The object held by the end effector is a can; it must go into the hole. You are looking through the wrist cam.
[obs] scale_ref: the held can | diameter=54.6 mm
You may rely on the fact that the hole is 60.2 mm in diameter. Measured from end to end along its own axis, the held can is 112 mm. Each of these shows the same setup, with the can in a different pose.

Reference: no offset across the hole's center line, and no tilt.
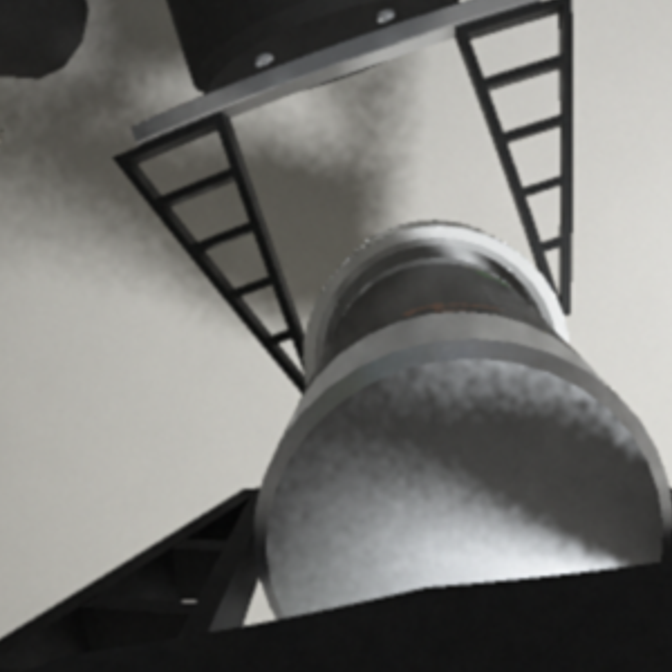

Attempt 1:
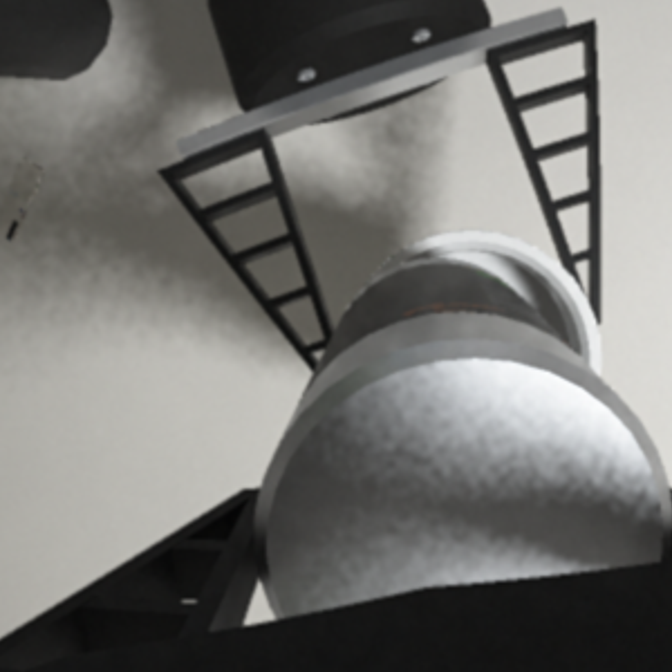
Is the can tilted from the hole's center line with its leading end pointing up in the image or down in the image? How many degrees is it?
Up, 7°
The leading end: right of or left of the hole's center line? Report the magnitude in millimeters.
Left, 9.1 mm
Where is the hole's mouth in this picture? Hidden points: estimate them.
(471, 362)
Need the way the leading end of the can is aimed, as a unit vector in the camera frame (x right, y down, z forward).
[0.00, -0.21, 0.98]

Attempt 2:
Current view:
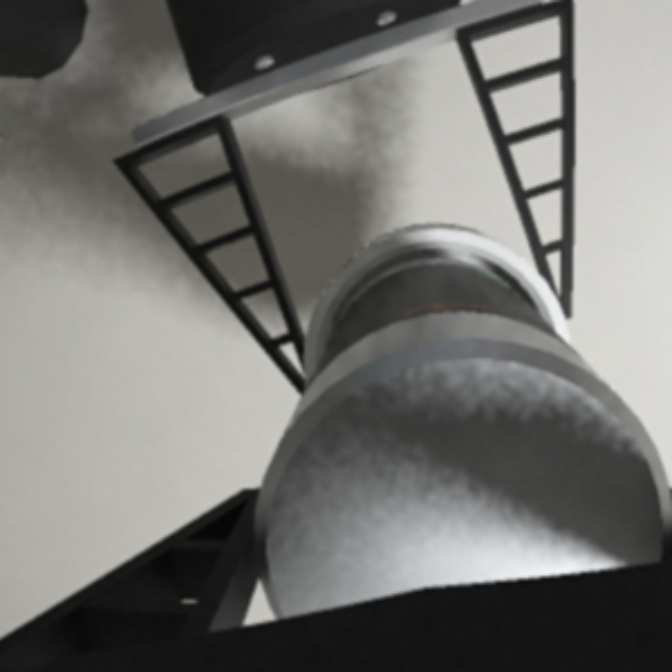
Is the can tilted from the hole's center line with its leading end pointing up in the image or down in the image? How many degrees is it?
0°
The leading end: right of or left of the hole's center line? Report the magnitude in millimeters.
Left, 0.4 mm
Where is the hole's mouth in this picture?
(438, 364)
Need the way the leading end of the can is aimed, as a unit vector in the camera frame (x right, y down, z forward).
[0.00, -0.21, 0.98]

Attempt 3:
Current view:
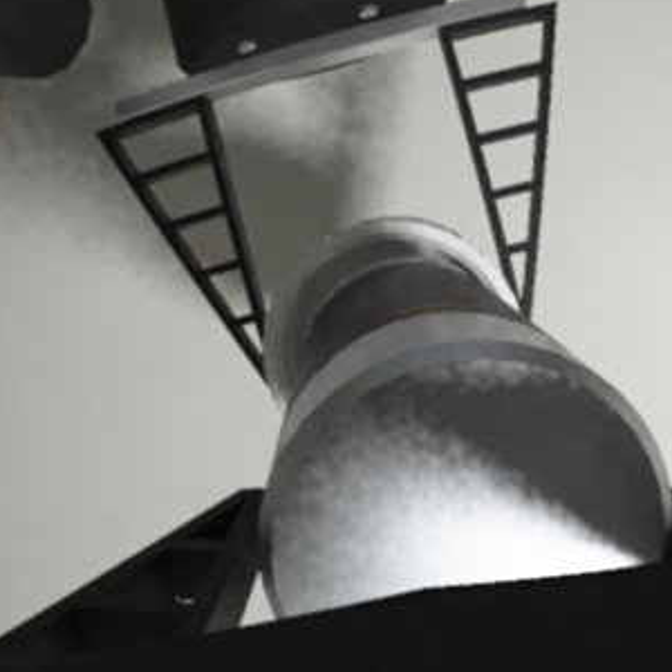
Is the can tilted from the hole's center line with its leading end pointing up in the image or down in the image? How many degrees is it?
0°
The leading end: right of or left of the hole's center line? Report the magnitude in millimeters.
Right, 4.1 mm
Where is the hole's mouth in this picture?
(393, 353)
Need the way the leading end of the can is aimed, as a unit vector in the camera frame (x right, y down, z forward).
[-0.07, -0.22, 0.97]

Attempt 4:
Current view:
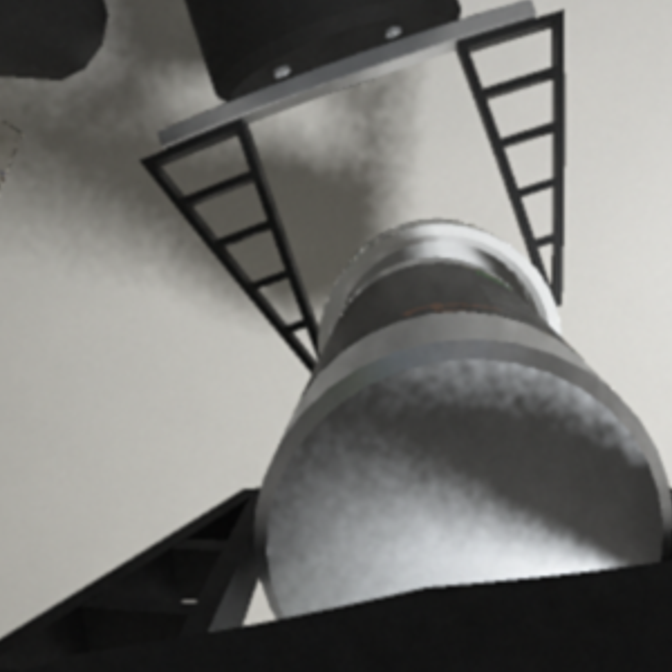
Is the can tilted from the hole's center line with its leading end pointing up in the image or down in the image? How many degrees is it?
0°
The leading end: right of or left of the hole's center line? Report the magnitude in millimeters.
Left, 2.4 mm
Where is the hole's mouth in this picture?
(440, 346)
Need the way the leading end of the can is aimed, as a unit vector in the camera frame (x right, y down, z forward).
[0.00, -0.22, 0.98]

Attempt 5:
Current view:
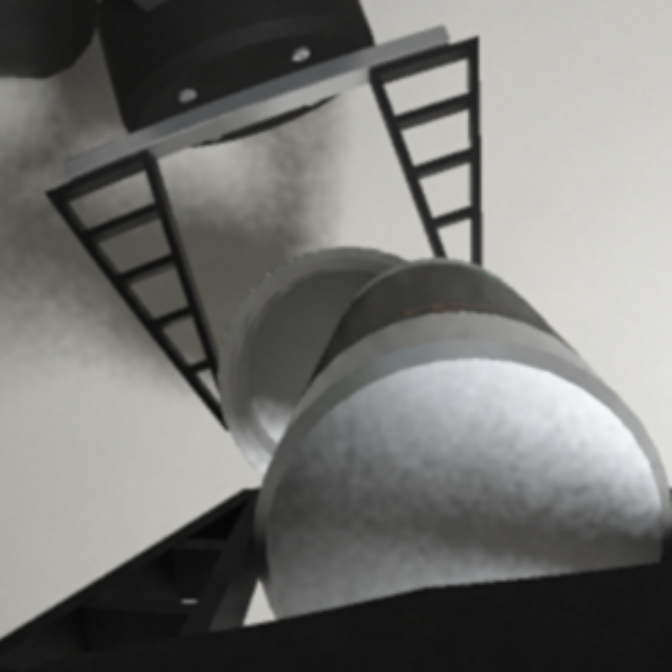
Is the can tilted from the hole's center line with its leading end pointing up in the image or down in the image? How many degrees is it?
Up, 9°
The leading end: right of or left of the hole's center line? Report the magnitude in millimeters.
Right, 22.9 mm
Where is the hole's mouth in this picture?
(348, 378)
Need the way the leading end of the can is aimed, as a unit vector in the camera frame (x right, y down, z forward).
[0.00, -0.21, 0.98]

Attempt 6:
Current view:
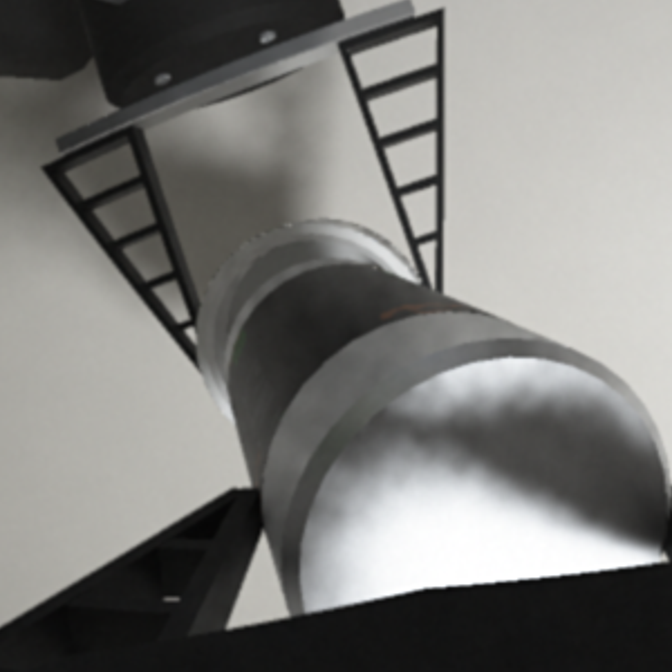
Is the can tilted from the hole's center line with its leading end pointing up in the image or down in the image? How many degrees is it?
0°
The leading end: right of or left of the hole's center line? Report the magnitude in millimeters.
Right, 8.2 mm
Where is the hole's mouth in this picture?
(312, 344)
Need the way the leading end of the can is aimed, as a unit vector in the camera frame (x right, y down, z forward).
[-0.27, -0.21, 0.94]

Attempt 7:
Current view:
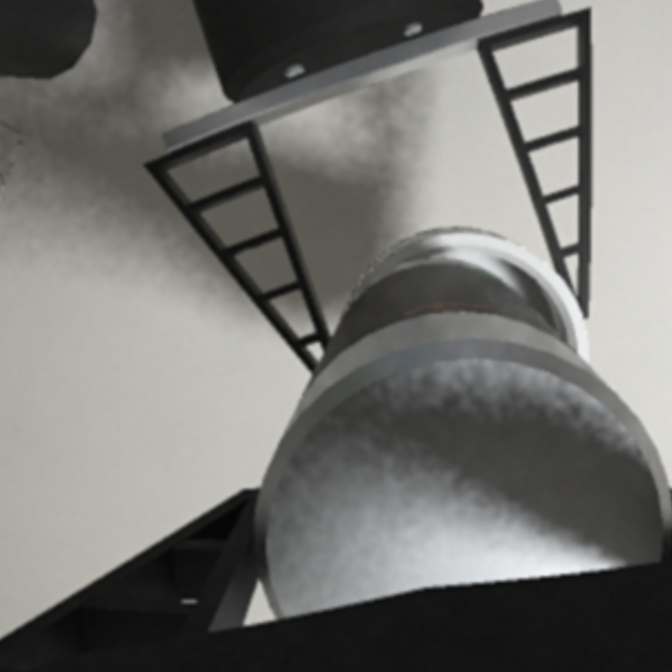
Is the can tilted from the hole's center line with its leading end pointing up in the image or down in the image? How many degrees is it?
0°
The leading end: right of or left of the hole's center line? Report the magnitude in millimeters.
Left, 7.1 mm
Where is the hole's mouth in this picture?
(462, 362)
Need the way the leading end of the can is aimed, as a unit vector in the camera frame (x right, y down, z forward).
[0.00, -0.21, 0.98]
